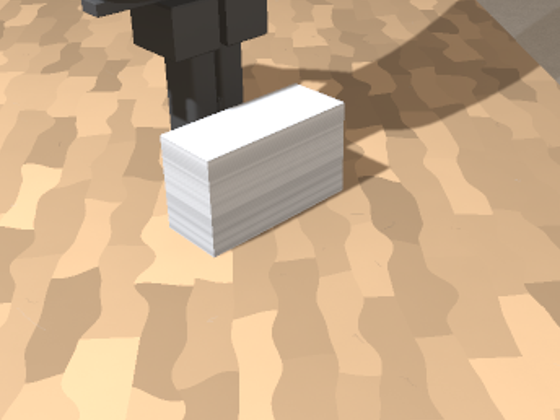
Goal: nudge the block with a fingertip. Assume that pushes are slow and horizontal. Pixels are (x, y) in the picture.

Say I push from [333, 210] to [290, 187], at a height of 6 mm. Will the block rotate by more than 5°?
Yes

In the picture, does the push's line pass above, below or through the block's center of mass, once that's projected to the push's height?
Above it

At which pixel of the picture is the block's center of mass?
[257, 164]
